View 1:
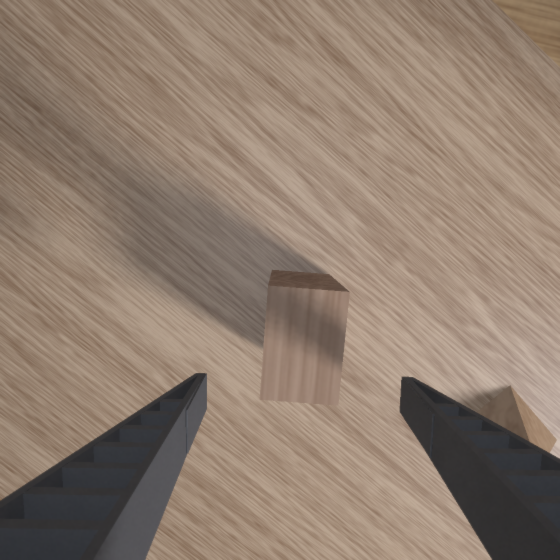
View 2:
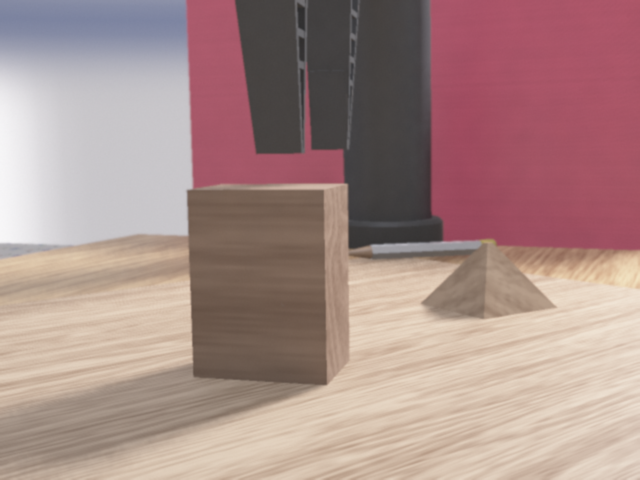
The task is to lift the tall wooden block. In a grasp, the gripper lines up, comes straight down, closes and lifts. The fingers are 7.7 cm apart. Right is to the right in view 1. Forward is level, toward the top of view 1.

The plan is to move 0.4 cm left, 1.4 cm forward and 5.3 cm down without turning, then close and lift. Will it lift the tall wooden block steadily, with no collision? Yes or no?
Yes
